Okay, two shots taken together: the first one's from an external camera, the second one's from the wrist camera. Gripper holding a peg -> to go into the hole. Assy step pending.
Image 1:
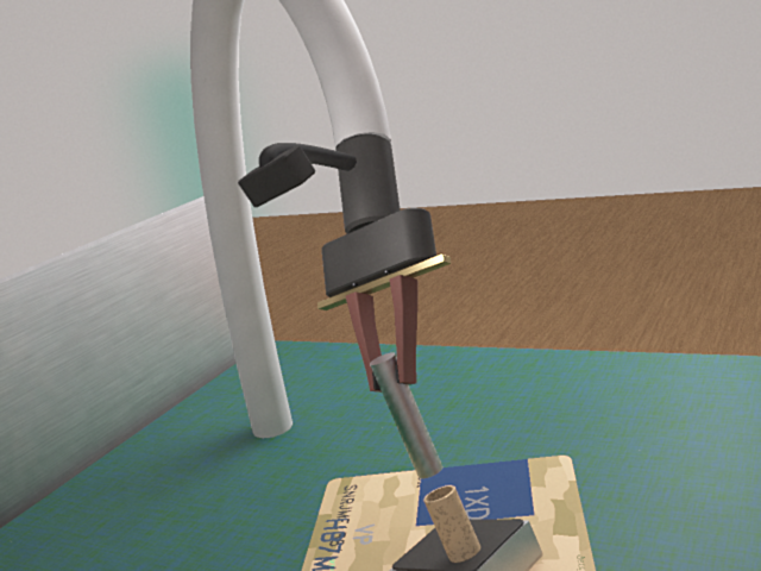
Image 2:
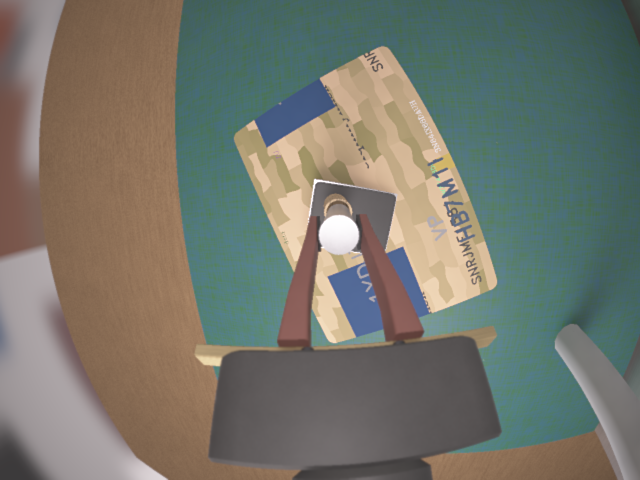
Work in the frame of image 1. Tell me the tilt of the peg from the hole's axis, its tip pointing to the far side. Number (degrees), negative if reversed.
5

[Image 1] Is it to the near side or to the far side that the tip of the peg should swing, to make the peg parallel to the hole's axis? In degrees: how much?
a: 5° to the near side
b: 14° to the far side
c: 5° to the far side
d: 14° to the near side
a

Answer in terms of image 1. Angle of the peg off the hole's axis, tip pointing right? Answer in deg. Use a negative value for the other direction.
0

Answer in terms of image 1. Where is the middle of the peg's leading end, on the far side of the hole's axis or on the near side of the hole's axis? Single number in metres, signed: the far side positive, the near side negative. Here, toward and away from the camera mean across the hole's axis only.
-0.001
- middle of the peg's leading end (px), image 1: x=430, y=471
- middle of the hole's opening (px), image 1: x=439, y=493
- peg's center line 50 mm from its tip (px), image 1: x=406, y=414
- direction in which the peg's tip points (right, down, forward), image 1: [0.38, 0.91, 0.16]
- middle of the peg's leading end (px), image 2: x=338, y=215
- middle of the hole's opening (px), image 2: x=338, y=212
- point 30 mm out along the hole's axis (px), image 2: x=340, y=218
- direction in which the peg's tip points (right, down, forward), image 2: [0.07, -0.19, 0.98]
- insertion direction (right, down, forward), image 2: [0.00, -0.25, 0.97]
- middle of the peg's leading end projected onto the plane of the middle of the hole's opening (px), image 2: x=337, y=212
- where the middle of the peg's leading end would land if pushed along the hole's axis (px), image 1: x=440, y=493
